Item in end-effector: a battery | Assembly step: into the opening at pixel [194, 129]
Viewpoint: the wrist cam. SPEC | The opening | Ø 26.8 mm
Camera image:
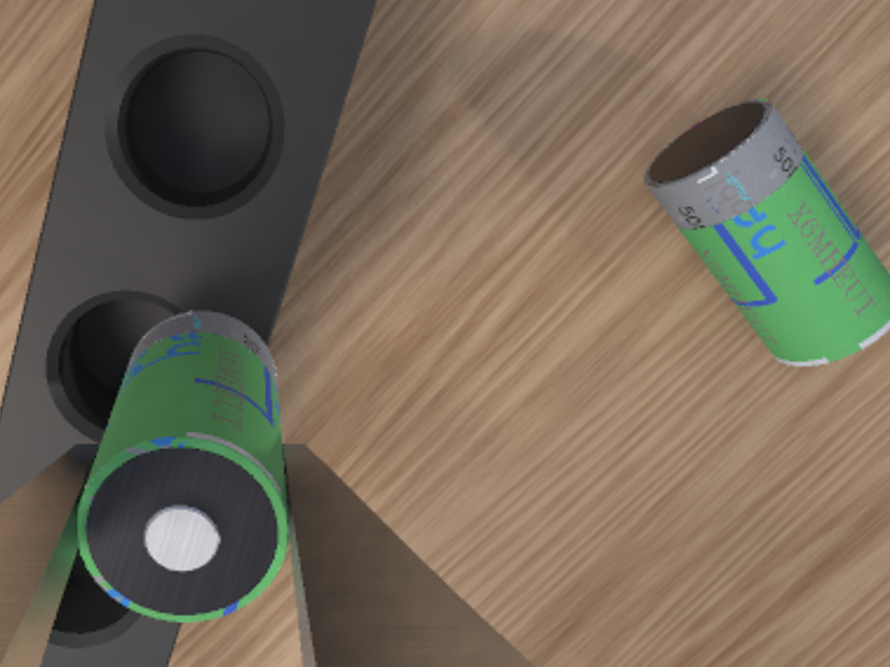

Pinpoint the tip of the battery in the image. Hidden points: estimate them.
(202, 381)
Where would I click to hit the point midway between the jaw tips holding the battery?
(191, 459)
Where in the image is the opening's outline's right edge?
(272, 129)
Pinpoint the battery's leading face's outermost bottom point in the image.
(203, 448)
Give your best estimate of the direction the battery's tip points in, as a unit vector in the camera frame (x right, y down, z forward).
[0.01, -0.34, 0.94]
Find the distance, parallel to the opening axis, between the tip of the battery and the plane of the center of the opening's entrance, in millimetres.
Unclear when looking along the axis: about 0 to 13 mm. A look from the side would help.
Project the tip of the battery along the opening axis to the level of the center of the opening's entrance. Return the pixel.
(204, 365)
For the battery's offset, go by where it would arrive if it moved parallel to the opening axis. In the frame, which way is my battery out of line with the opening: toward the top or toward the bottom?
bottom
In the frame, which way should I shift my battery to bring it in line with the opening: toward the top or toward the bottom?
top
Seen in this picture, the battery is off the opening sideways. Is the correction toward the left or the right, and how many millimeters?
Toward the left, 1.2 mm
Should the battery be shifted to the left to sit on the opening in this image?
Yes
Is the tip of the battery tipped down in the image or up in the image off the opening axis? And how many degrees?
3.4 deg up
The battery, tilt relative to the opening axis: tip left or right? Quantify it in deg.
0.6 deg right
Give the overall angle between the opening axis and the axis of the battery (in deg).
3.5
